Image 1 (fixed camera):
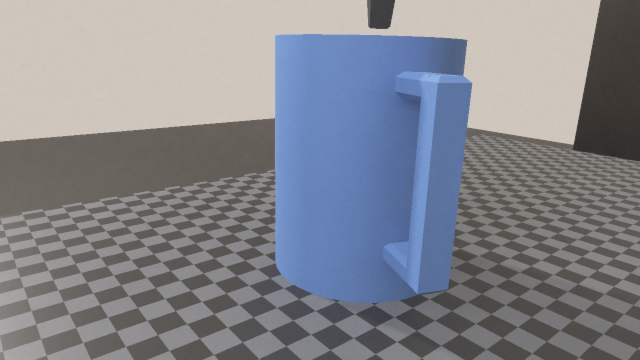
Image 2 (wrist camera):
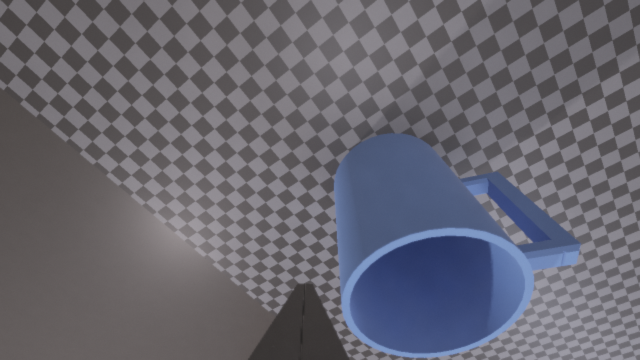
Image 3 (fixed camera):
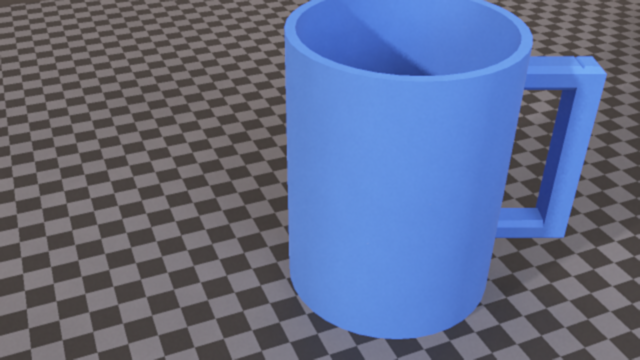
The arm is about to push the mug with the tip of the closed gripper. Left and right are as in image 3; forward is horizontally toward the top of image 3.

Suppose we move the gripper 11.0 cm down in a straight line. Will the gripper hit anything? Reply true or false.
true
